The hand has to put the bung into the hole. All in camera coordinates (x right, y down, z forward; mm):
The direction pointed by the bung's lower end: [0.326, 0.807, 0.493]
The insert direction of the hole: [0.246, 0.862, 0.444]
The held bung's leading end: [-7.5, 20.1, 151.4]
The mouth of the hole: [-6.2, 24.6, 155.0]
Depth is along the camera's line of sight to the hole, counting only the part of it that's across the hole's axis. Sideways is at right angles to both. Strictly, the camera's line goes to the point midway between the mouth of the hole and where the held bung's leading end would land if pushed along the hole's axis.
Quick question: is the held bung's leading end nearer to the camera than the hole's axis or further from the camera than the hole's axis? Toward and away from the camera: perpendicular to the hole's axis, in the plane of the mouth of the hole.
Nearer
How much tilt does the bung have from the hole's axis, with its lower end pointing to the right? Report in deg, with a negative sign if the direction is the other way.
6
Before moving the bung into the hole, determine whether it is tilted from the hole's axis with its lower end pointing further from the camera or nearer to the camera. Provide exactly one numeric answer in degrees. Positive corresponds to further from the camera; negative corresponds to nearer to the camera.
3
